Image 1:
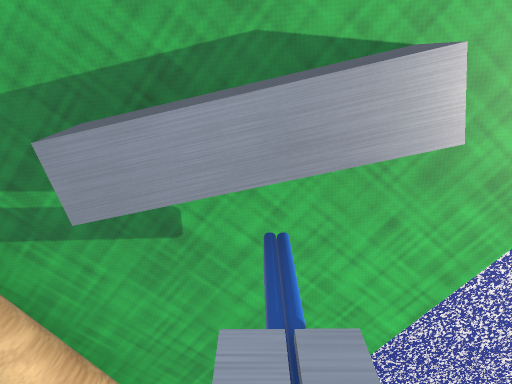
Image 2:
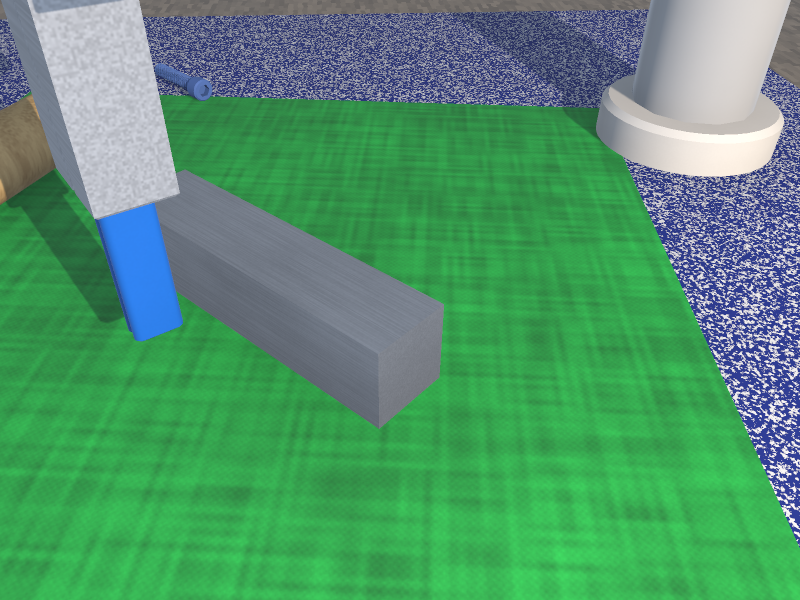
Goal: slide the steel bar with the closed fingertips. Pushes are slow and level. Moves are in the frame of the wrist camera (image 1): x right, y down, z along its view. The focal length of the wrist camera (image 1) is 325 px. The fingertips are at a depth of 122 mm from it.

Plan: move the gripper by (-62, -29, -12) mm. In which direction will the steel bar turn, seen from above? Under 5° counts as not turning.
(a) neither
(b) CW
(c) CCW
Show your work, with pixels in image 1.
The push goes from (275, 248) to (92, 168).
In image 1, it goes mostly left.
The center of mass is at (249, 132). Projected to the push's height, it's at (248, 137).
The push's line passes below the center of mass.
Pushing left, below the center of mass, turns it clockwise.
Answer: b
